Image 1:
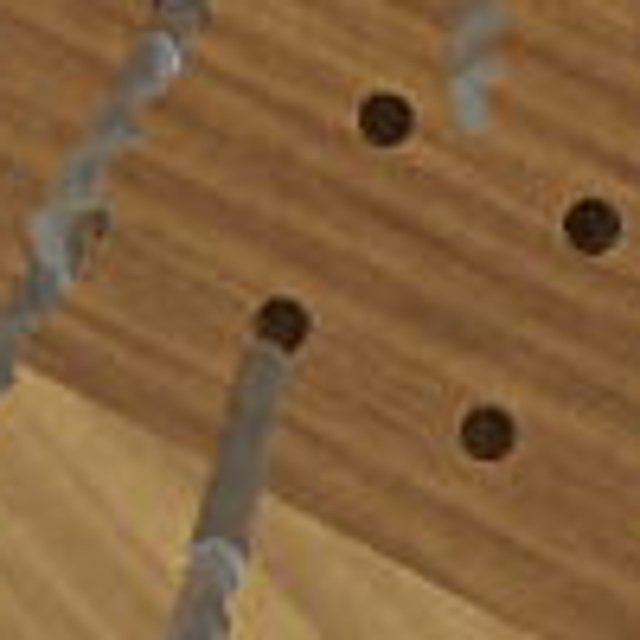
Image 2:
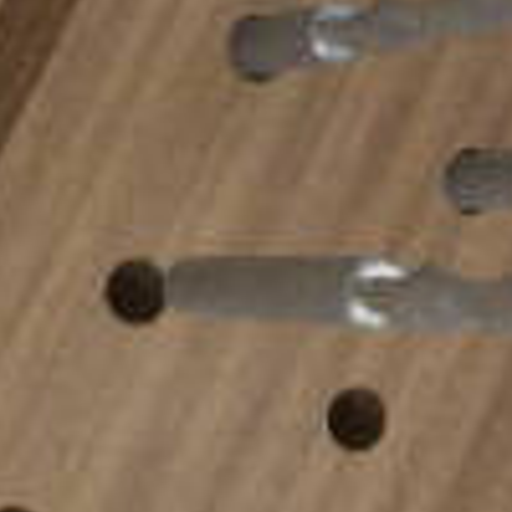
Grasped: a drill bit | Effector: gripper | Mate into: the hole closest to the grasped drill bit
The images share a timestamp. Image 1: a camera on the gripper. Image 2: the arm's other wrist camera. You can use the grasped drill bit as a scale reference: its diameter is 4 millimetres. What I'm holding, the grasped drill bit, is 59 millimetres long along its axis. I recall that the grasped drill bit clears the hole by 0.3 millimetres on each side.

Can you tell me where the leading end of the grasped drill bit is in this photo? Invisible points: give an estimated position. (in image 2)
[190, 286]

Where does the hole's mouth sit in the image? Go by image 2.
[136, 291]

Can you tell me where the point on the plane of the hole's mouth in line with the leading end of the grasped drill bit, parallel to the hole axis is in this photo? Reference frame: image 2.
[143, 285]

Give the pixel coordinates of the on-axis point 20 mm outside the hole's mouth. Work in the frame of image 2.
[272, 293]

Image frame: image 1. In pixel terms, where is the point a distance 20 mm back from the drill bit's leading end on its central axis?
[226, 516]

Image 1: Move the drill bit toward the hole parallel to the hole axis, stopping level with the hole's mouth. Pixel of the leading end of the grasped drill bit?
[276, 318]

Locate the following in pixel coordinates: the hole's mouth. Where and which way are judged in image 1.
[281, 325]

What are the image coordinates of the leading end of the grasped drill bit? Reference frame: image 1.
[263, 363]

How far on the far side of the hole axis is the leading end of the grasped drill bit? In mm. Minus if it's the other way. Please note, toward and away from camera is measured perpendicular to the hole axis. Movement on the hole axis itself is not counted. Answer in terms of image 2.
+1

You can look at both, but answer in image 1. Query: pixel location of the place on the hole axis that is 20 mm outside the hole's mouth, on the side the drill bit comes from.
[245, 455]

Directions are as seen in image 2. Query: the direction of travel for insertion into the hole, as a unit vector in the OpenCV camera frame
[-0.27, -0.03, 0.96]

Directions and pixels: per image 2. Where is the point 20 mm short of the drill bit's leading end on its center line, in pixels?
[329, 291]

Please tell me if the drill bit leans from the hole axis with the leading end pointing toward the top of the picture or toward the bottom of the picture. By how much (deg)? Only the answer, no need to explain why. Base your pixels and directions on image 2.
0.8° up

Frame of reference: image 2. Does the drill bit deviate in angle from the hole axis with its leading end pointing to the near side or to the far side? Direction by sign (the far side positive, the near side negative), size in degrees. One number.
+2.0

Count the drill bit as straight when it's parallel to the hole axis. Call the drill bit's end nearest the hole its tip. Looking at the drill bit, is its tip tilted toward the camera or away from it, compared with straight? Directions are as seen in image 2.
away
